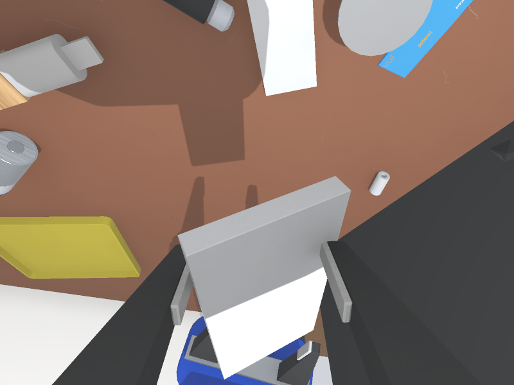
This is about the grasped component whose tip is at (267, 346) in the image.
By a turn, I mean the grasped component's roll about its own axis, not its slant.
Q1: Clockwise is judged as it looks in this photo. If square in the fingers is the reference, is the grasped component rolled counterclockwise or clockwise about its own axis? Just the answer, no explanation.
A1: counterclockwise
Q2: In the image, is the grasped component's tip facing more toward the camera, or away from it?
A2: away
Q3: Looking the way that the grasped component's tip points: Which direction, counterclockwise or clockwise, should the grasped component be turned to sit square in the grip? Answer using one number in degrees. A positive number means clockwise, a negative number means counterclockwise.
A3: 26
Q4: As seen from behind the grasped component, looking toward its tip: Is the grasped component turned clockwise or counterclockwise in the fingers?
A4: counterclockwise
